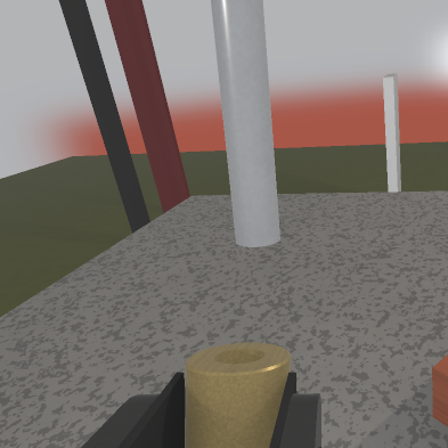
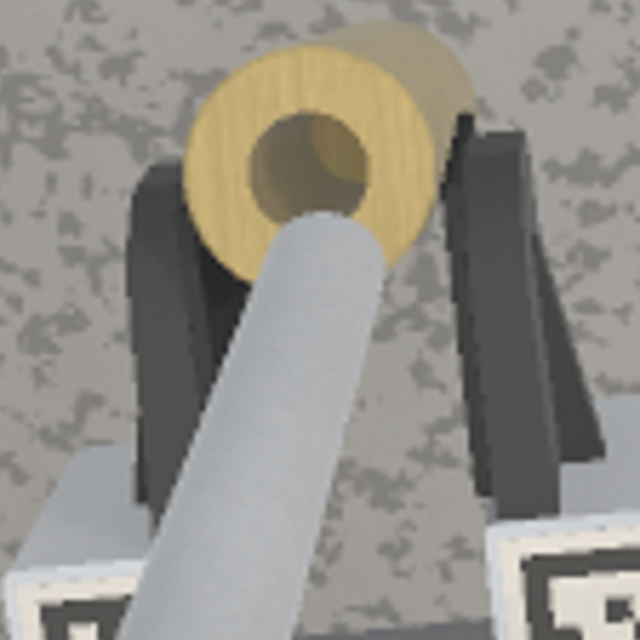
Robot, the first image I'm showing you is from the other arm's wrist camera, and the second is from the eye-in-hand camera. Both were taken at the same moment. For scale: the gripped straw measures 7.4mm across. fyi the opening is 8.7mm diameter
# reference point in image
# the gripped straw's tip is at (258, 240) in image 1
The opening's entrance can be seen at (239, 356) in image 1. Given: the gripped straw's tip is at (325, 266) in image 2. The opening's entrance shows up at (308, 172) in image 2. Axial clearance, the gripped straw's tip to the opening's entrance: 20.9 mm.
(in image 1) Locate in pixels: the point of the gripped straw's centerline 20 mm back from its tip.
(247, 118)
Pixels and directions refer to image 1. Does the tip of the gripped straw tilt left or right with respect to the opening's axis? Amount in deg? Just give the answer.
5.4 degrees right
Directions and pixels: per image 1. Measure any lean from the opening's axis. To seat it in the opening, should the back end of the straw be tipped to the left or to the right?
right
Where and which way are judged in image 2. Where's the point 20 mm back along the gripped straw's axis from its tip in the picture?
(270, 436)
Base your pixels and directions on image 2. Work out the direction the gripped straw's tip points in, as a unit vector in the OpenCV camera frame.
[-0.01, -0.30, 0.95]
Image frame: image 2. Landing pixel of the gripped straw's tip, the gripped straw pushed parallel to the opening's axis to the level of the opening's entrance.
(368, 219)
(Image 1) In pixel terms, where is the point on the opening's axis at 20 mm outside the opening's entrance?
(240, 244)
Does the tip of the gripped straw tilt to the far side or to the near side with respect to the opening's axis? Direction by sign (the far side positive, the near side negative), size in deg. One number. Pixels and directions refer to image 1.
+15.9
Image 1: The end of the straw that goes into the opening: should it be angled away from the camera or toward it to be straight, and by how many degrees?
Toward the camera, 15.9°
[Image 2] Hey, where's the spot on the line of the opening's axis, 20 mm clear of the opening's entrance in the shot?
(259, 210)
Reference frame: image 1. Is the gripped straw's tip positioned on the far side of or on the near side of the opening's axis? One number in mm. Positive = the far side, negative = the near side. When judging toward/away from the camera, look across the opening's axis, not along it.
-4.5
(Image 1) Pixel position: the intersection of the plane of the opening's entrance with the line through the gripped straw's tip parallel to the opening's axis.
(257, 362)
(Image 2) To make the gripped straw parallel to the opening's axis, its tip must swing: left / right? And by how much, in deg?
0.3 degrees left
